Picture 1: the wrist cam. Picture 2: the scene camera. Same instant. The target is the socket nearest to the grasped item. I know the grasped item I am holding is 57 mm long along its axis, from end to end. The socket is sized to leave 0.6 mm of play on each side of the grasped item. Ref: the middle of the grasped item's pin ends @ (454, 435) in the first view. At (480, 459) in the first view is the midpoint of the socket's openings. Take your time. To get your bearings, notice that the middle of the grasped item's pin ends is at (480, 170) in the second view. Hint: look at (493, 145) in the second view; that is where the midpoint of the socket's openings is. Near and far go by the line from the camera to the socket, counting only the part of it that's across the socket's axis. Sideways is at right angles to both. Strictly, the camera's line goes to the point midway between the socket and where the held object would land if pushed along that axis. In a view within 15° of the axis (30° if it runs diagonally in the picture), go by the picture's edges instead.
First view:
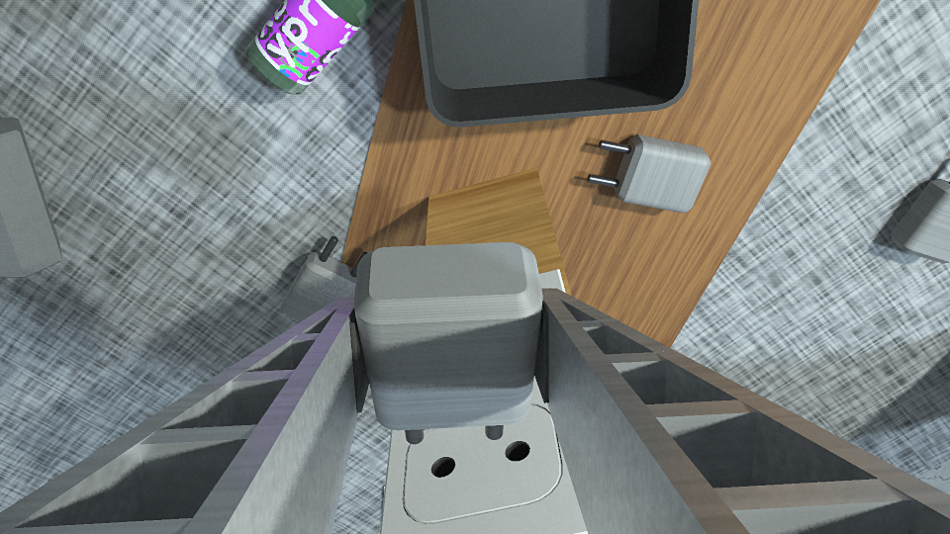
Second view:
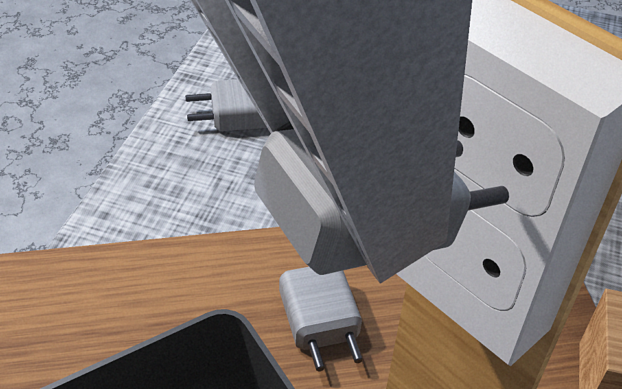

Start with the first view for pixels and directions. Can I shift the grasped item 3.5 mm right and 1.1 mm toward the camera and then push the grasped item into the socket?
Not yet. Tilt the grasped item's rear end 11° left and 17° away from the camera, pivoting on its tip. Then make that move, and guide it straight in.
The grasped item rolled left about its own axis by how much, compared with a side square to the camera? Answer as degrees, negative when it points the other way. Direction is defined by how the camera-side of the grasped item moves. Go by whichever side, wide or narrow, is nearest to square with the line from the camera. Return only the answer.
0
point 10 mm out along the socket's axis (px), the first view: (469, 431)
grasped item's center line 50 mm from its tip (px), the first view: (448, 294)
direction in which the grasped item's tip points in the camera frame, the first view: [0.00, 0.70, 0.71]
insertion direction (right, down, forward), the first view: [0.27, 0.81, 0.52]
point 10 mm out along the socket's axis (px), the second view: (468, 163)
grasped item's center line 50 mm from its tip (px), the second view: (311, 199)
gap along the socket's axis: 9.7 mm
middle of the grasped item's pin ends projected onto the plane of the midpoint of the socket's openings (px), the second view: (504, 153)
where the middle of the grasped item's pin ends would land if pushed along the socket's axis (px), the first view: (465, 461)
